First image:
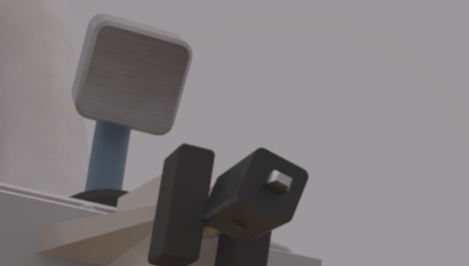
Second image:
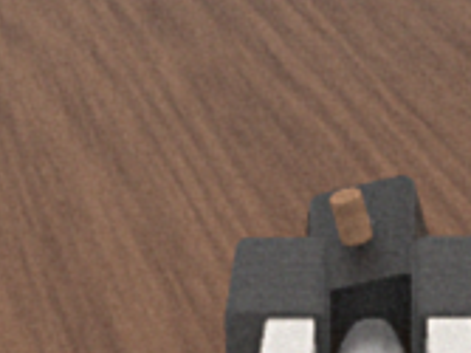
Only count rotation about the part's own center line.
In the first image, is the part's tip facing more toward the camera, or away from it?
toward
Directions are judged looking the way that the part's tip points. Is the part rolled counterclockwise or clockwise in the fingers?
counterclockwise
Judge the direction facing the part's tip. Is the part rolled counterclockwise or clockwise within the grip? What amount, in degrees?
clockwise, 14.3 degrees
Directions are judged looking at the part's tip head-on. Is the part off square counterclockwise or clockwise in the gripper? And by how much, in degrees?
clockwise, 14.3 degrees
